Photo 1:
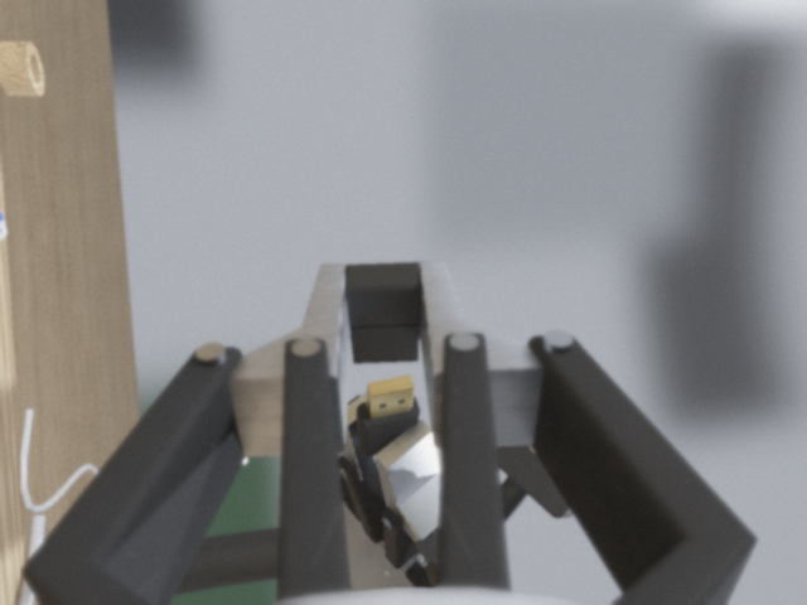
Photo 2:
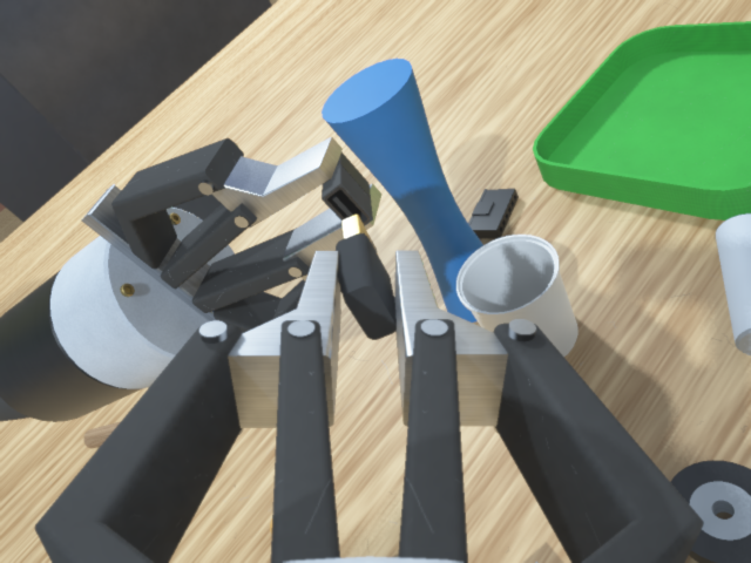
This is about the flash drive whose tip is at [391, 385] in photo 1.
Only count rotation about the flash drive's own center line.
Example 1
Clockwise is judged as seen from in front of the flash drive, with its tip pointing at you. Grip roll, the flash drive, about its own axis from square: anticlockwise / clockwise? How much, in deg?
clockwise, 24°

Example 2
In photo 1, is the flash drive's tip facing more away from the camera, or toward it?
toward
